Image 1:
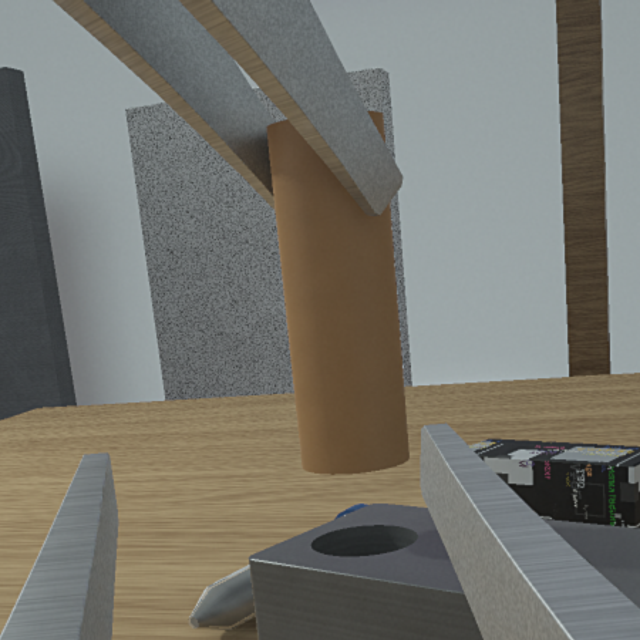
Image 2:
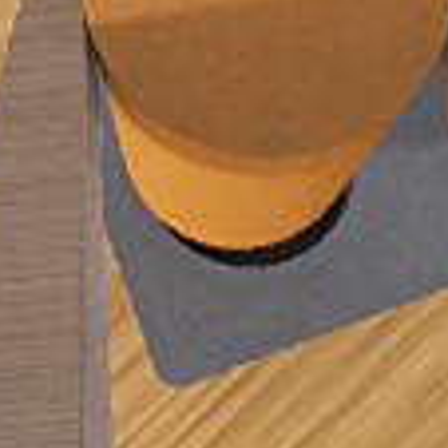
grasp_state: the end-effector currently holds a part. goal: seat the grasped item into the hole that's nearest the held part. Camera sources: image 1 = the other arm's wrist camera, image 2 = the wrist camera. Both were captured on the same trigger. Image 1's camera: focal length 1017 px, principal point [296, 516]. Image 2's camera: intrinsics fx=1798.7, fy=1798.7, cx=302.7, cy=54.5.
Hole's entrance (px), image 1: [364, 540]
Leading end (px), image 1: [355, 461]
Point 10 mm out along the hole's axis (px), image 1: [361, 506]
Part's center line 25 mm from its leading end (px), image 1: [347, 374]
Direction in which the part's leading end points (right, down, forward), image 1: [0.10, 0.96, 0.25]
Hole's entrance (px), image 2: [250, 160]
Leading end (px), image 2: [239, 130]
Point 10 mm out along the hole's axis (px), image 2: [252, 150]
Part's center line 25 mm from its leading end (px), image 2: [244, 100]
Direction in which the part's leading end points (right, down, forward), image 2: [-0.06, 0.18, 0.98]
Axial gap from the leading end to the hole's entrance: 22.7 mm
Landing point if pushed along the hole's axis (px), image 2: [234, 153]
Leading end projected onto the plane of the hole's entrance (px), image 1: [362, 537]
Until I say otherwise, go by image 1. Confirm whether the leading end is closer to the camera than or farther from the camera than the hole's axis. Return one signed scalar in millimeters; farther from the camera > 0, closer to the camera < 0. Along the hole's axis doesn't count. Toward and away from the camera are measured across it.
+2.4
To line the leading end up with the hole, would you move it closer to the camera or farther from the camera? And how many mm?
2.4 mm closer
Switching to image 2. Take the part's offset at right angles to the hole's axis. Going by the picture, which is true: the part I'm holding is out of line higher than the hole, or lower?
higher
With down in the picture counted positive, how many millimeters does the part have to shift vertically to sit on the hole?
0.9 mm
